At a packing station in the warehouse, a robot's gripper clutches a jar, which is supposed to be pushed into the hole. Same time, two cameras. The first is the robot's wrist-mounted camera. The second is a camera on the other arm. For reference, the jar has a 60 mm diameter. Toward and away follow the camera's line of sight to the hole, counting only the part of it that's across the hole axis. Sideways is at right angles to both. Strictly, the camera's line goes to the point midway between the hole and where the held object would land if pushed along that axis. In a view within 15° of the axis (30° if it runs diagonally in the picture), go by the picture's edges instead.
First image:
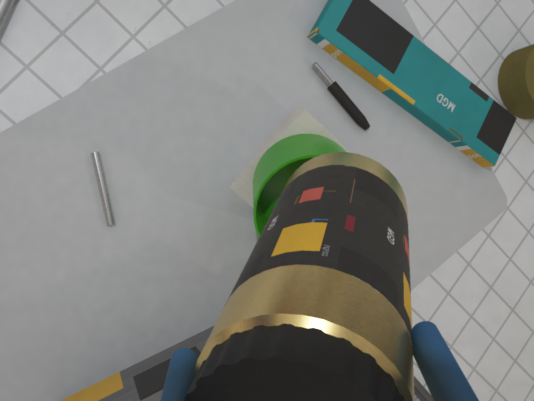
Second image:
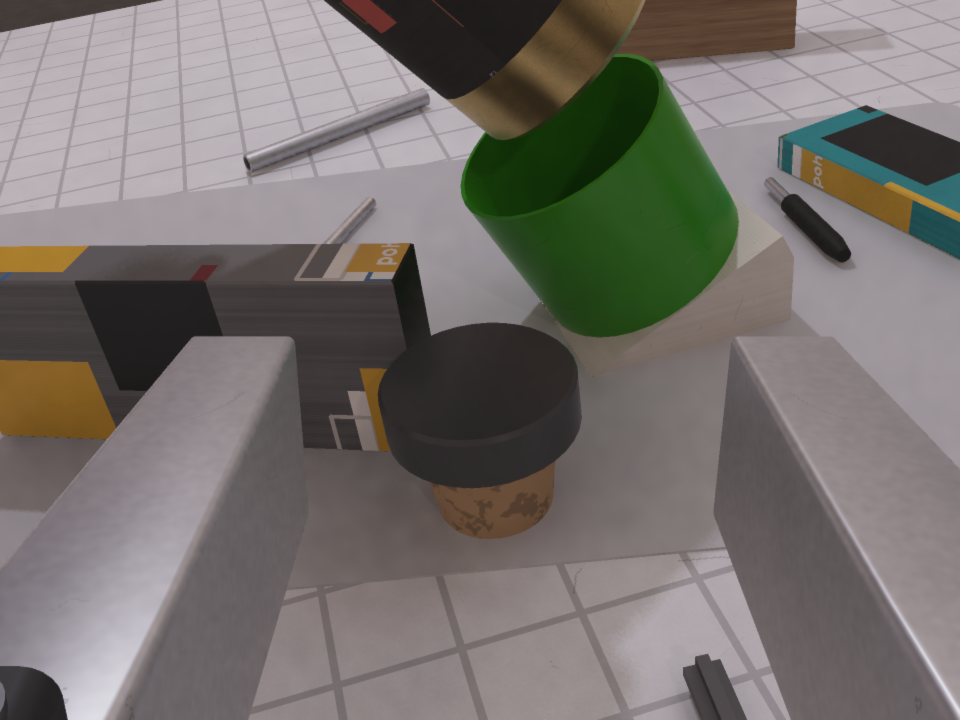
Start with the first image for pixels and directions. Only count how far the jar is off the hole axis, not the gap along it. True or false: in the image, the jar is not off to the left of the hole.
True

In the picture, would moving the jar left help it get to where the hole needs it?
Yes

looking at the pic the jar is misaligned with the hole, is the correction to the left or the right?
to the left

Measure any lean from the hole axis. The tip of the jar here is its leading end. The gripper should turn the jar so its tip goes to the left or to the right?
So the tip goes to the left.

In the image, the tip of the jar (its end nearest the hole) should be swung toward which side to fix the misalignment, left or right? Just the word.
left

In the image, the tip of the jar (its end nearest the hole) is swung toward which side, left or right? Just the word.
right

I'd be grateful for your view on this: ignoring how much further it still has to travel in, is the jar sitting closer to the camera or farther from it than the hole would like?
closer
